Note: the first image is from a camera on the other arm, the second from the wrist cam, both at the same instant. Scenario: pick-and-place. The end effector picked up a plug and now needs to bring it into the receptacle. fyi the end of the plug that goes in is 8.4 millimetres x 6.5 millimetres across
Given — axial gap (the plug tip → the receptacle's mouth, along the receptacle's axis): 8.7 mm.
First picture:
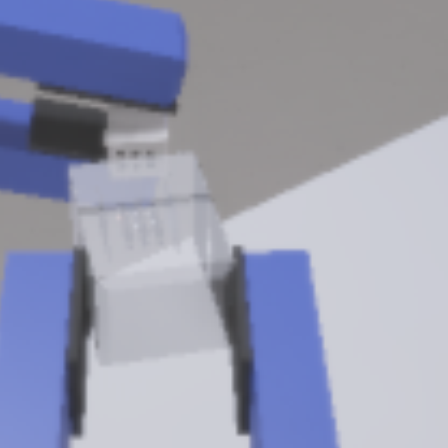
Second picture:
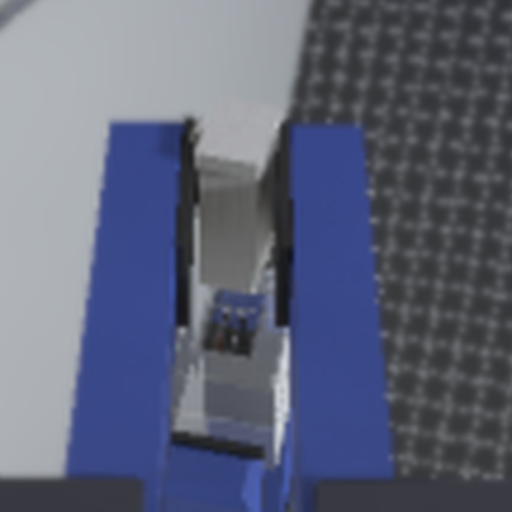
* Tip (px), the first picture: [138, 160]
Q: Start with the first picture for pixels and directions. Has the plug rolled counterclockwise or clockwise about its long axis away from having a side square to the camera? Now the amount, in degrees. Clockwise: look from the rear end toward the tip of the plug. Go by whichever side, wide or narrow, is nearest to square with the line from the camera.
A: Clockwise, 4°
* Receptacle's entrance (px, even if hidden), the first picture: [132, 202]
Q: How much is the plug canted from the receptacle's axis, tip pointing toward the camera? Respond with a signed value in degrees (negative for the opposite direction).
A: 2
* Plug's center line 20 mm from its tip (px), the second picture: [238, 135]
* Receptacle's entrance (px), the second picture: [229, 320]
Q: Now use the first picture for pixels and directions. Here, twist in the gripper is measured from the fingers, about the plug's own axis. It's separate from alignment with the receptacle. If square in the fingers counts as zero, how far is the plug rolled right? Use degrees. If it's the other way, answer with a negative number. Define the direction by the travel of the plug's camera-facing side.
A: -15
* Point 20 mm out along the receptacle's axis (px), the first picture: [109, 121]
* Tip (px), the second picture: [236, 266]
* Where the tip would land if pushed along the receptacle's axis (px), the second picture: [238, 305]
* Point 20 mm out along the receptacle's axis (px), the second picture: [223, 225]
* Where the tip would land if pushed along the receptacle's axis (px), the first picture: [149, 197]
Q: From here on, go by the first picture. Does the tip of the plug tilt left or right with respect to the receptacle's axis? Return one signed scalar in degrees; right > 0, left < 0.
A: -10
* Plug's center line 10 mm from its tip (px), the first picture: [138, 120]
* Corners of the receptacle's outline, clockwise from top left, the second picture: [209, 284], [266, 294], [250, 357], [191, 347]
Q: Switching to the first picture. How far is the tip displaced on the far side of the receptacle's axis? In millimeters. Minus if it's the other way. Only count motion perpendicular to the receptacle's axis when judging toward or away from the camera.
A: 0.0
